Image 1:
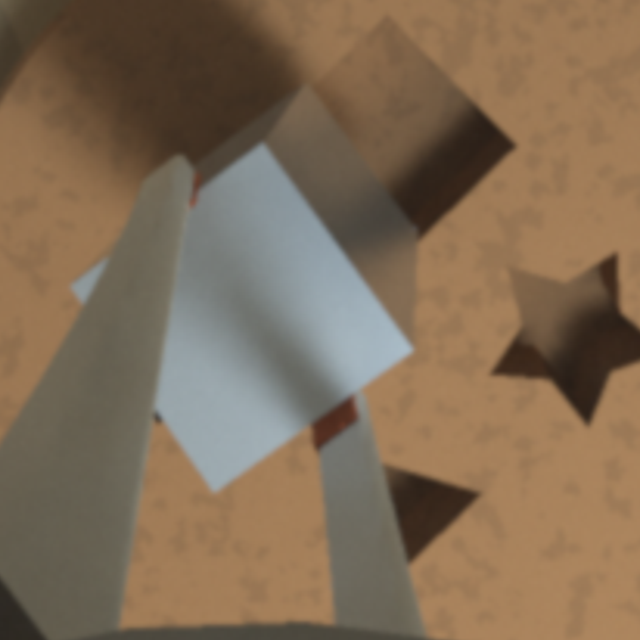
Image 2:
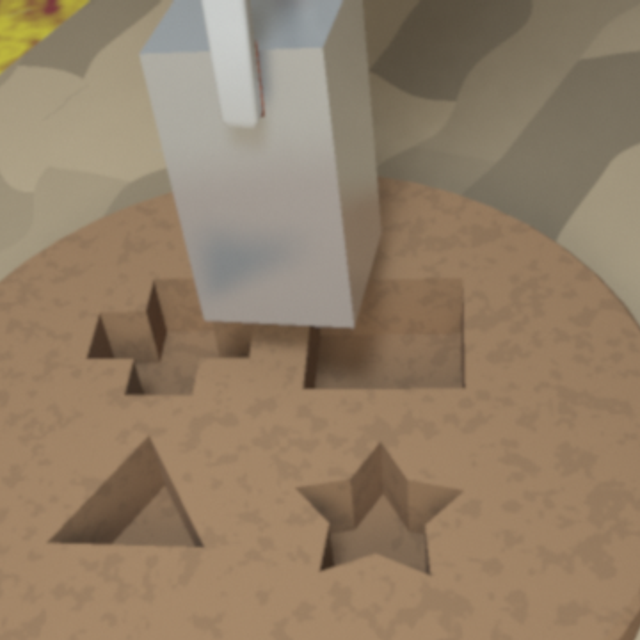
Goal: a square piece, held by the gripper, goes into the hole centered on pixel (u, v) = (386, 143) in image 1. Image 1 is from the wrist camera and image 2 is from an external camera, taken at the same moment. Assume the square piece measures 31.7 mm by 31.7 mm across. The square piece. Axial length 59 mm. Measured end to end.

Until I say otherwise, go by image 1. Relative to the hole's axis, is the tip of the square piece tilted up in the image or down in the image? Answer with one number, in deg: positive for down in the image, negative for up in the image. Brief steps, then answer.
Tip at (288, 210)
50 mm back along its center line: (248, 296)
If it were straight, that would be at (275, 305)
The difference has a component of 8.3 px up in the image
At about 7.49 px/mm, that's 8.3 / 7.49 = 1.1 mm
Its rear end leans asin(1.1 / 50) = 1° that way, so its tip points down in the image
=> +1

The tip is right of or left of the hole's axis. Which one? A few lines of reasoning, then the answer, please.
Tip at (288, 210), hole at (386, 143)
Gap along the axis ≈ 11.7 mm
Pushed straight in, it lands at (290, 194)
Its miss has a component of 95.9 px left
Scale that way ≈ 5.52 px/mm
Offset = 95.9 / 5.52 = 17.4 mm
=> left

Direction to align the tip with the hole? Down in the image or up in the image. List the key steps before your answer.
Tip at (288, 210), hole at (386, 143)
Gap along the axis ≈ 11.7 mm
Pushed straight in, it lands at (290, 194)
Its miss has a component of 51.9 px down in the image
Scale that way ≈ 5.53 px/mm
Offset = 51.9 / 5.53 = 9.4 mm
=> up

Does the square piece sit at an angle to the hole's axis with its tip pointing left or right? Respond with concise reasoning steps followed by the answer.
Tip at (288, 210)
50 mm back along its center line: (248, 296)
If it were straight, that would be at (275, 305)
The difference has a component of 27.5 px left
At about 7.44 px/mm, that's 27.5 / 7.44 = 3.7 mm
Its rear end leans asin(3.7 / 50) = 4° that way, so its tip points right
=> right

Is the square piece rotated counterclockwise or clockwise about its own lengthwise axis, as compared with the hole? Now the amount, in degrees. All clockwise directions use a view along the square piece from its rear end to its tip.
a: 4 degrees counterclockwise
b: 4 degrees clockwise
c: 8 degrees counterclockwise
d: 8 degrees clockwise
d

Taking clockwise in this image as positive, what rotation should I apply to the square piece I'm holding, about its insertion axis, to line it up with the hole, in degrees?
-8°
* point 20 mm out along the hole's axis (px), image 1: (391, 168)
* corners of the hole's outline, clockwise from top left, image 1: (257, 141), (387, 14), (517, 145), (386, 273)
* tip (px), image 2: (295, 275)
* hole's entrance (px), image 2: (385, 331)
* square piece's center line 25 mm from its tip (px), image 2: (279, 174)
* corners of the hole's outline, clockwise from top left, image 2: (314, 280), (463, 277), (465, 388), (302, 389)
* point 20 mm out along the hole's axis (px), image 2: (382, 260)
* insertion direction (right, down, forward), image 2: [0.14, 0.64, 0.75]
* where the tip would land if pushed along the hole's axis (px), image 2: (300, 314)

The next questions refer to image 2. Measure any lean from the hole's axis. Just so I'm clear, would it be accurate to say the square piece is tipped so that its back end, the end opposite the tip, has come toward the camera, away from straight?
No

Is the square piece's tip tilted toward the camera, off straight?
Yes.
